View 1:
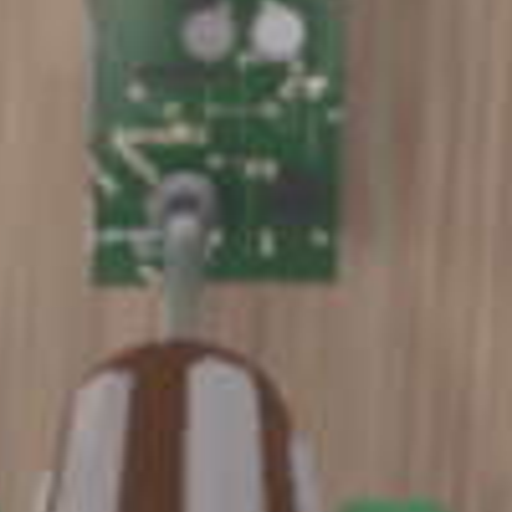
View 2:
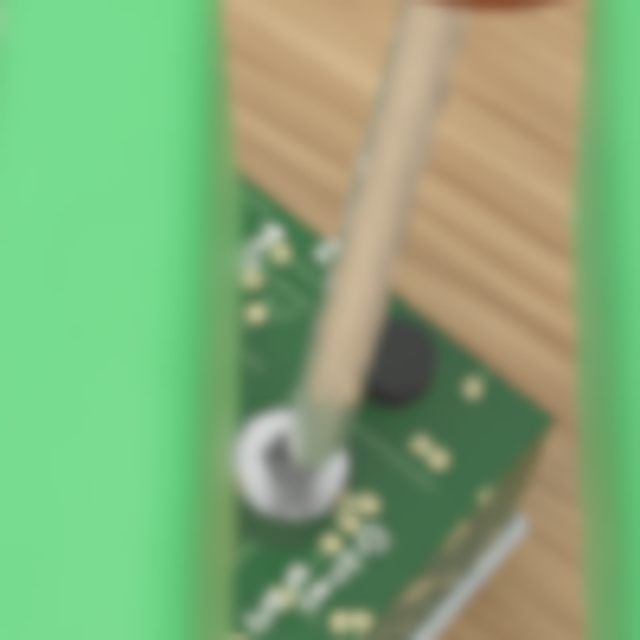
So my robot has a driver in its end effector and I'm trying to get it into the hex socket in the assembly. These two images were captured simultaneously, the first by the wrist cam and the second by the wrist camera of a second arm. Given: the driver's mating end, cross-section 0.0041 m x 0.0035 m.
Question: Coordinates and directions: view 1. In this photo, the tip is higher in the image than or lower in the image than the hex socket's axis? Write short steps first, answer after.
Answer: Tip at [185, 228], hex socket at [184, 209]
Gap along the axis ≈ 4.2 mm
Pushed straight in, it lands at [185, 219]
Its miss has a component of 10.4 px down in the image
Scale that way ≈ 8.31 px/mm
Offset = 10.4 / 8.31 = 1.3 mm
Final answer: Lower
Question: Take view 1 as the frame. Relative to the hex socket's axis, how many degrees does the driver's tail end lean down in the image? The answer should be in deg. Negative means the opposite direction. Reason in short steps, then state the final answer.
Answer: Tip at [185, 228]
50 mm back along its center line: [180, 367]
If it were straight, that would be at [191, 366]
The difference has a component of 0.9 px down in the image
At about 10.6 px/mm, that's 0.9 / 10.6 = 0.1 mm
Its tail end leans asin(0.1 / 50) = 0° that way
Final answer: 0
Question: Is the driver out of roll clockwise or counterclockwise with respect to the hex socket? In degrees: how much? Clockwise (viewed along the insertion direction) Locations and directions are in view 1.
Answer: Can't tell exactly from this view: probably between 21 degrees clockwise and 7 degrees counterclockwise. A closer look or another angle would help.
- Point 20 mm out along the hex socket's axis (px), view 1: [186, 253]
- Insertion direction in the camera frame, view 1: [0.00, -0.35, 0.94]
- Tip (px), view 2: [314, 443]
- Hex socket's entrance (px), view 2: [292, 459]
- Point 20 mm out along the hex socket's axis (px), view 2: [331, 323]
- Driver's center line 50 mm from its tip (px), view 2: [420, 65]
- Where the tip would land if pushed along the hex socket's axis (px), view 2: [306, 470]
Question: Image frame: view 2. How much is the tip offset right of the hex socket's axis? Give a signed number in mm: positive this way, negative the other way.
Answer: 1.2
